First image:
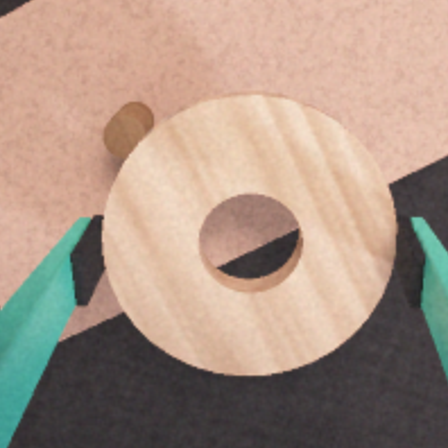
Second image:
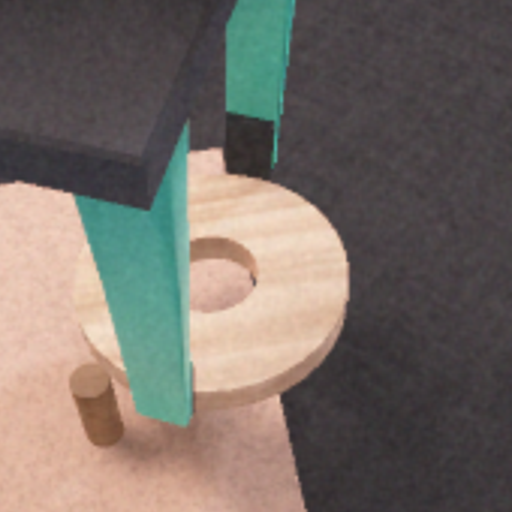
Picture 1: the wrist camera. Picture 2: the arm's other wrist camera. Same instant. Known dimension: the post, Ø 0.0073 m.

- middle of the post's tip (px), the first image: (124, 136)
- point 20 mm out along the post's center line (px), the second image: (68, 310)
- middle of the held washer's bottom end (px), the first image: (249, 232)

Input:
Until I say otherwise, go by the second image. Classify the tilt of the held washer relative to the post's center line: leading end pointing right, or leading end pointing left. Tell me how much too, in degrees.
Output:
0°

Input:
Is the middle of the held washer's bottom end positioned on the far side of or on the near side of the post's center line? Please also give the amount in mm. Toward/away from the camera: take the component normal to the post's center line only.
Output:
far side, 10.6 mm

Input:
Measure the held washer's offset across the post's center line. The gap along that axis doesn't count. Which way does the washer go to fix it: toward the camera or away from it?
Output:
Toward the camera, 10.6 mm.
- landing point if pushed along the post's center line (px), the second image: (213, 305)
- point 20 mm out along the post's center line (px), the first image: (107, 161)
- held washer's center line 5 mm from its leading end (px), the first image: (250, 241)
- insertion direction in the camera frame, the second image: [0.07, 0.56, 0.83]
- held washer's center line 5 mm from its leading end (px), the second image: (210, 277)
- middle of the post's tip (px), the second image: (89, 380)
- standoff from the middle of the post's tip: 3.0 mm
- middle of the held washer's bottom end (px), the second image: (212, 295)
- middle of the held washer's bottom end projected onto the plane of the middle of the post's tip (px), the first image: (248, 227)
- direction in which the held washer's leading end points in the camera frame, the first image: [-0.07, -0.25, 0.97]
